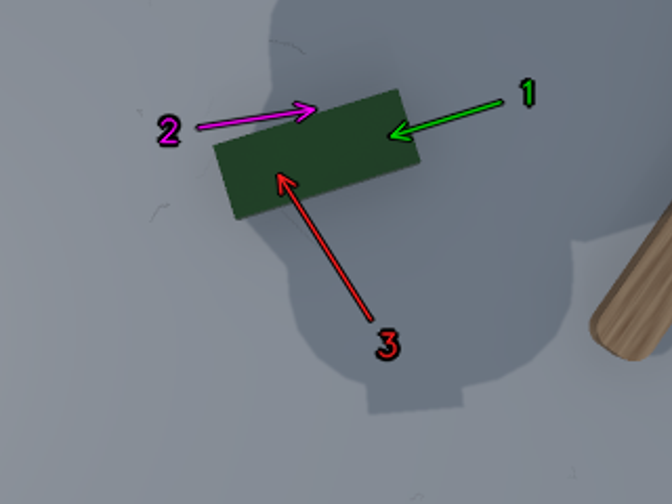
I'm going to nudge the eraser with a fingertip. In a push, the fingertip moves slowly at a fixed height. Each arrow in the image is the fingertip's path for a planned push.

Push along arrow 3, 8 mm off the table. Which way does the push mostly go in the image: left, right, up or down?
up

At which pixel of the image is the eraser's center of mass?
[317, 155]

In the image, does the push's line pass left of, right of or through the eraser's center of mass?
Left of it

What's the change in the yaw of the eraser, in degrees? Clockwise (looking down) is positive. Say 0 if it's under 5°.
27
